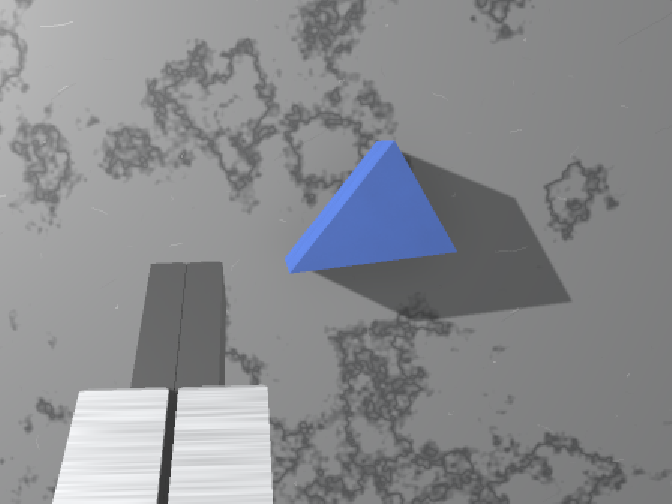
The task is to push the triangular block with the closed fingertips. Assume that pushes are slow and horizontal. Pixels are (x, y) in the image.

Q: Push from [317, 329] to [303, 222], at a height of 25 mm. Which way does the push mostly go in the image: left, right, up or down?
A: up

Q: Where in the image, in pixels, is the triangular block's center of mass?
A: [372, 217]

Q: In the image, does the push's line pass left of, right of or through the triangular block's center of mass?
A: Left of it

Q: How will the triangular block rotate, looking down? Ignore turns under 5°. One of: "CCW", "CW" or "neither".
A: CW
